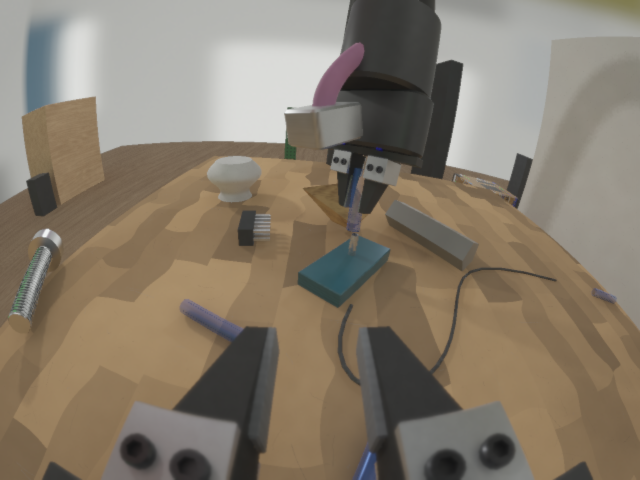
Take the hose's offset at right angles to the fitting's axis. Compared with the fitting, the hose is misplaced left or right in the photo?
Left
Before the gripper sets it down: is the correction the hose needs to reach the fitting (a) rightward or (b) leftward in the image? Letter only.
a
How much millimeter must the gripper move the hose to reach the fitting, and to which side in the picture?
2.3 mm to the right
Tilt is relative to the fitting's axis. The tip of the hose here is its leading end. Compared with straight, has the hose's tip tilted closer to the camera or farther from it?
Closer to the camera.
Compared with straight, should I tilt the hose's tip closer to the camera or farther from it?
Farther from the camera.
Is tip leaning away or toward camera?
toward
